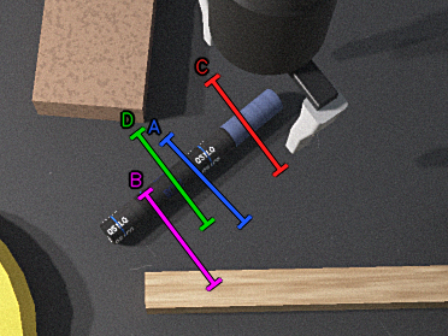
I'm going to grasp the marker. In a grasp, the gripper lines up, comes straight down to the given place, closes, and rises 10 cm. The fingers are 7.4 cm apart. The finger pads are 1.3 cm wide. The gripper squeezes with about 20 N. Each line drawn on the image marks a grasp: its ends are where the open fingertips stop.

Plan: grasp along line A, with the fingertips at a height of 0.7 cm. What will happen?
It's held firmly, and lifts cleanly.
